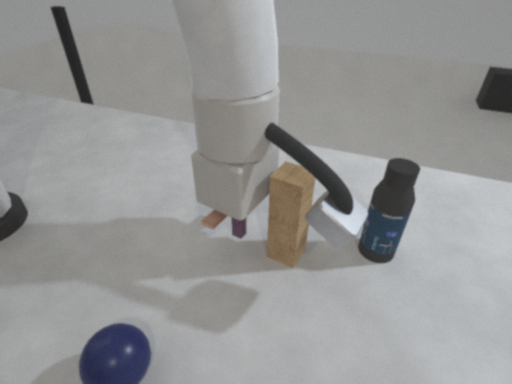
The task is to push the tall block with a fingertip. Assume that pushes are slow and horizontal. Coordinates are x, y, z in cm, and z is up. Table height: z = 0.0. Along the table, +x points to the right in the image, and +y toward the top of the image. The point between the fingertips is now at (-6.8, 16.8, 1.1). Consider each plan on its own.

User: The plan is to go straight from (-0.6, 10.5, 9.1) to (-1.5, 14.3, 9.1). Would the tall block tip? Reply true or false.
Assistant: true

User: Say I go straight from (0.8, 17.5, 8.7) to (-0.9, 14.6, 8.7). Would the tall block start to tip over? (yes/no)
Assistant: yes

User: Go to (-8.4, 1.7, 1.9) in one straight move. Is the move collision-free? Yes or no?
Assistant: No

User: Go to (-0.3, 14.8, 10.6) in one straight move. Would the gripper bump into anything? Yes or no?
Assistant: Yes
